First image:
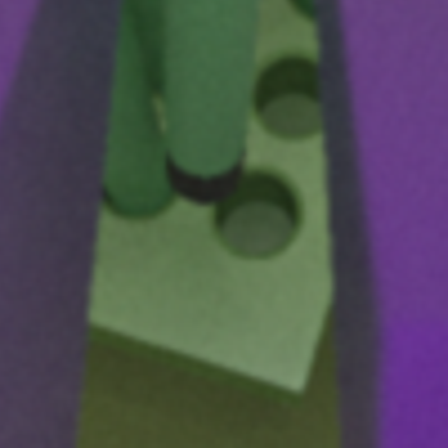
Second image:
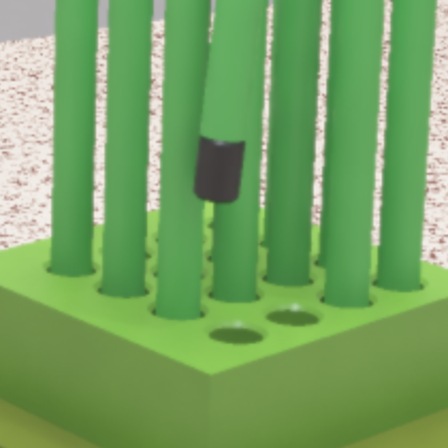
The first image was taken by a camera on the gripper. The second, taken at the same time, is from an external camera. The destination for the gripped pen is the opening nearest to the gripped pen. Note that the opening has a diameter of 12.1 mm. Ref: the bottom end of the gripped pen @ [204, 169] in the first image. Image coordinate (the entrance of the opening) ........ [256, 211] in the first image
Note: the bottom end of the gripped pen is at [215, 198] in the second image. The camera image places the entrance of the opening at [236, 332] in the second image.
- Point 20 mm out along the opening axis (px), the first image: [254, 184]
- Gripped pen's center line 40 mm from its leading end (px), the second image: [237, 21]
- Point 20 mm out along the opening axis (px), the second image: [239, 247]
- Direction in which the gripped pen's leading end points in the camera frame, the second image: [-0.09, 0.98, 0.19]
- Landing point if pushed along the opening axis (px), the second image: [210, 326]
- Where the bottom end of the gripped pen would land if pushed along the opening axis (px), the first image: [212, 210]

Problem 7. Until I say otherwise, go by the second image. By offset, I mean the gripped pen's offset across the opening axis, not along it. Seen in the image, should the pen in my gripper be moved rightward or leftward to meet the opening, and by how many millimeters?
Rightward, 5.7 mm

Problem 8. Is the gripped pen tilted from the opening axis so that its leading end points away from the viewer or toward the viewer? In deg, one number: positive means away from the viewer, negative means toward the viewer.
-3

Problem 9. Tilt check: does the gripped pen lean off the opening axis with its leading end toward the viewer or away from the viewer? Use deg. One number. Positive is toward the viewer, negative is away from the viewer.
3

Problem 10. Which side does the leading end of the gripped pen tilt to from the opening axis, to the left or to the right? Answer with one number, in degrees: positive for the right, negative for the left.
-5

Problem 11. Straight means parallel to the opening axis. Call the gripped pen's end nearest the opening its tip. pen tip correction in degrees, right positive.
5

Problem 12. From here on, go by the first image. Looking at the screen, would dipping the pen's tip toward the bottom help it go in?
No

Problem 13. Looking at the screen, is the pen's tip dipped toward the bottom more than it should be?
Yes
